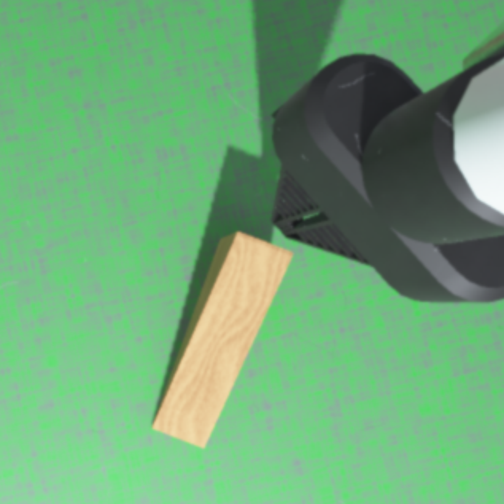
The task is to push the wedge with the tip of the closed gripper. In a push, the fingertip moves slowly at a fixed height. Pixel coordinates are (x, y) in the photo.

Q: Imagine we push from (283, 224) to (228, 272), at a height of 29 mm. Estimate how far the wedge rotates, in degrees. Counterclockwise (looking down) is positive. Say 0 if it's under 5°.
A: 8
